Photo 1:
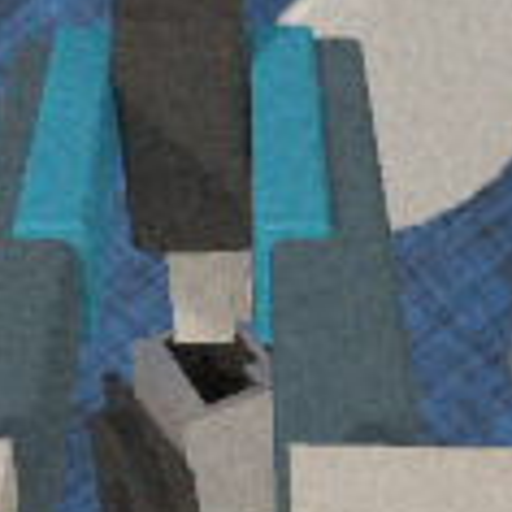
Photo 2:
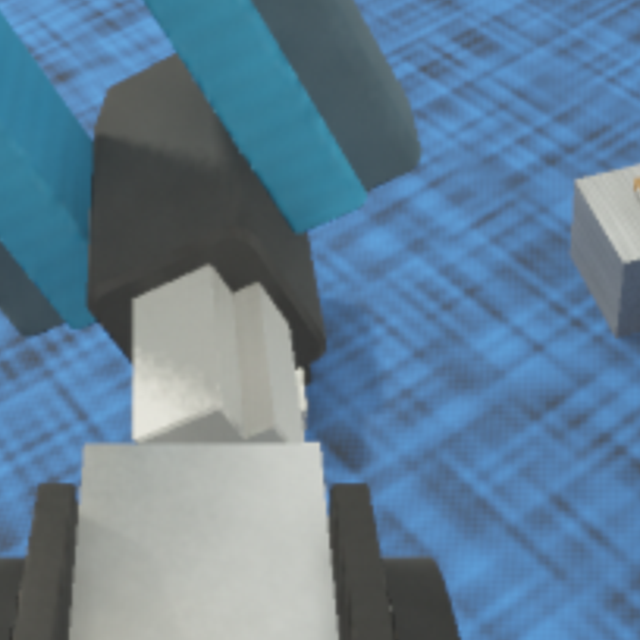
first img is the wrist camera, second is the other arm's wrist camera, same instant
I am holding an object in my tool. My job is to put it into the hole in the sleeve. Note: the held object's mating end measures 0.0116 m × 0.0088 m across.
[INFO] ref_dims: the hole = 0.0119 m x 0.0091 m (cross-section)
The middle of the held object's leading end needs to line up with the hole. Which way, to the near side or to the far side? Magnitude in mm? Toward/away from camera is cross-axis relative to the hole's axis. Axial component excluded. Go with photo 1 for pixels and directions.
2.6 mm to the near side
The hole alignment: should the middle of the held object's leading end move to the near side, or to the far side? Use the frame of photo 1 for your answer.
near side
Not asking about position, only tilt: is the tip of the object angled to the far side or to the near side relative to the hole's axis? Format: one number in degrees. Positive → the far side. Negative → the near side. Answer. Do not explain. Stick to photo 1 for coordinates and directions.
+1
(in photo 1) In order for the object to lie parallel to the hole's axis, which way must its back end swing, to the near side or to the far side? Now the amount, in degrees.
1° to the far side
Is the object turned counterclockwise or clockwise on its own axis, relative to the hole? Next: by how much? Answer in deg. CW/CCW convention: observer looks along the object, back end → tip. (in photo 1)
29° clockwise
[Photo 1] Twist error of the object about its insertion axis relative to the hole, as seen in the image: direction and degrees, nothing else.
clockwise 29°
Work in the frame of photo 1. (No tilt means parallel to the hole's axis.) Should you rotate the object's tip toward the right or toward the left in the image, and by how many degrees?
Toward the left, 2°
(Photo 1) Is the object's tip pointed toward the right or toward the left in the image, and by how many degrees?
Toward the right, 2°
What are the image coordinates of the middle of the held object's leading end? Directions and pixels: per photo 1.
(206, 307)
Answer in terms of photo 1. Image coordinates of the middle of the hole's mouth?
(208, 362)
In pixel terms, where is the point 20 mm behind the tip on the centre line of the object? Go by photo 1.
(193, 176)
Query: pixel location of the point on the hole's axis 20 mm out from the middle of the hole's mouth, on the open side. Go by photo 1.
(201, 232)
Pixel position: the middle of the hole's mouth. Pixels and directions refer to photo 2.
(202, 523)
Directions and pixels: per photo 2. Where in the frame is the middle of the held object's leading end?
(219, 475)
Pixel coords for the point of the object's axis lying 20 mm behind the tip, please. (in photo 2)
(206, 288)
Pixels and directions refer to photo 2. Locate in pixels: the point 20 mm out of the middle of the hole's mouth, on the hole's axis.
(200, 318)
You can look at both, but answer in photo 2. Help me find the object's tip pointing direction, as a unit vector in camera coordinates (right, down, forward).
[0.04, 0.53, -0.85]
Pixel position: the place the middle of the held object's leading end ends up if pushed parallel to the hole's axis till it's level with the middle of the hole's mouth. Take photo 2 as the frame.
(220, 546)
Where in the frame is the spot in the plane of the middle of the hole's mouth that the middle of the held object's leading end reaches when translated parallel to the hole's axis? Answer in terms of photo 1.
(208, 346)
